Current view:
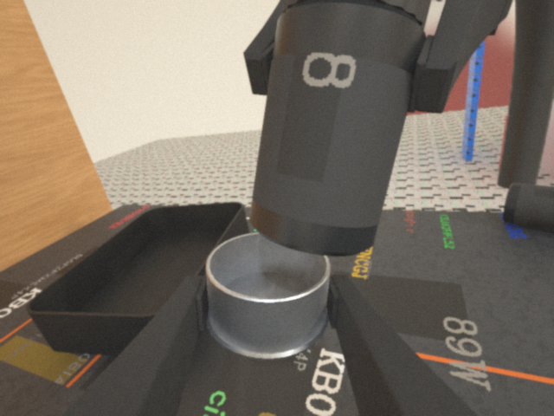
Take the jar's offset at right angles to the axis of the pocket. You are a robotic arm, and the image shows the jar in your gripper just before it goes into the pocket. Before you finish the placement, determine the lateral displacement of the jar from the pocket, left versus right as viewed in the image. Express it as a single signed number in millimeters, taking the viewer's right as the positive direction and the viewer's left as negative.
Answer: +14.2 mm
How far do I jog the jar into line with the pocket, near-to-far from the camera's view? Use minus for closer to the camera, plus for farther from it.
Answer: +5.3 mm
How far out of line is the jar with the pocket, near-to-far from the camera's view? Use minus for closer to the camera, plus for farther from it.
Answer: -5.3 mm
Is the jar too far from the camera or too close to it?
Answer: Too close to the camera, by 5.3 mm.
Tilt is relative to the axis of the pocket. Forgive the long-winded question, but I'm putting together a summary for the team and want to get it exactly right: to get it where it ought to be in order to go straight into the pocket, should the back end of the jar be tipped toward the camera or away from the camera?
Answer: Toward
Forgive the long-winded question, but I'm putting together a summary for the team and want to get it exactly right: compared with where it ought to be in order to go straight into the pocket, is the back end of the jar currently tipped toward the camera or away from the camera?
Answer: Away
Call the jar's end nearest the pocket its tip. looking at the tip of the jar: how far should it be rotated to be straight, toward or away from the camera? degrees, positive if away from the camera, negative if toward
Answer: +8.8°
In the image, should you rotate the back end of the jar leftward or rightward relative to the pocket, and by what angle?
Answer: Leftward, 7.5°
